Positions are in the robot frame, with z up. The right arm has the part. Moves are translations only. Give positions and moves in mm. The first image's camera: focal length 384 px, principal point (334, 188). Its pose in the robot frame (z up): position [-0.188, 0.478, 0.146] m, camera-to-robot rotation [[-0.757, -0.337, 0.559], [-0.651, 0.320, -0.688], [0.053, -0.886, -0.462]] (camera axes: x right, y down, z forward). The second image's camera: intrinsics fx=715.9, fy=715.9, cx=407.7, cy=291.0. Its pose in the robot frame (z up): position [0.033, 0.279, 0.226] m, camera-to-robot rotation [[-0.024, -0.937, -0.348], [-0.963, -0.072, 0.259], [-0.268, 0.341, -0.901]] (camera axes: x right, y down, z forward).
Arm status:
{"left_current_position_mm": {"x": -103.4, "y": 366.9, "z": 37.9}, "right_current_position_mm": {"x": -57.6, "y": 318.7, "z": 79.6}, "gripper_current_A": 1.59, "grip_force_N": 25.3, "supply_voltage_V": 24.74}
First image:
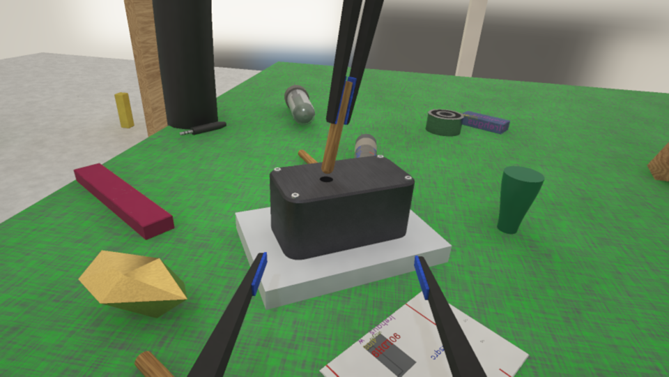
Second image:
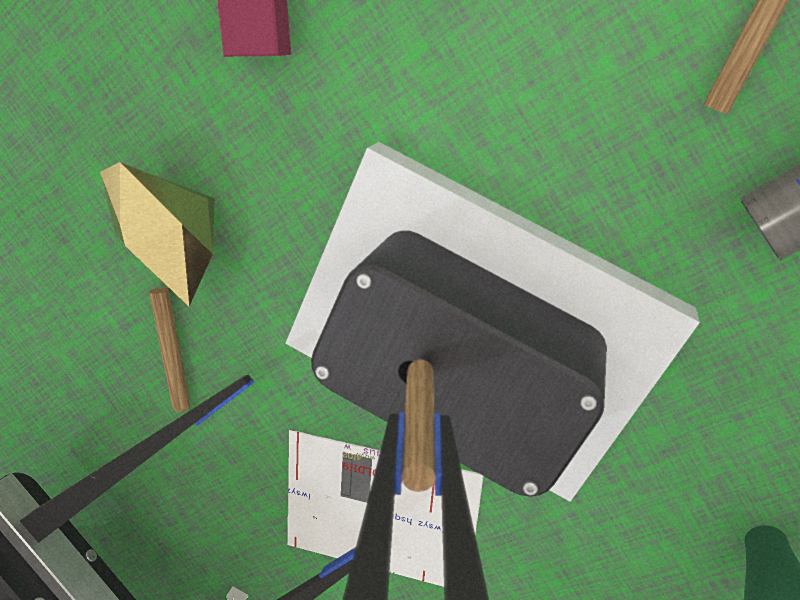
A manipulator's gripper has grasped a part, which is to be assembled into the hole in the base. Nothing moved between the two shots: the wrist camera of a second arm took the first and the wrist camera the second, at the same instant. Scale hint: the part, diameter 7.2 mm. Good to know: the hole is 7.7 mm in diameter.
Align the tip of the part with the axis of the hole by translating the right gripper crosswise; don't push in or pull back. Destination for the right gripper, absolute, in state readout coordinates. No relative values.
{"x": -60.6, "y": 322.0, "z": 79.6}

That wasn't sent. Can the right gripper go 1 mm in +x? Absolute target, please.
{"x": -56.6, "y": 318.7, "z": 79.6}
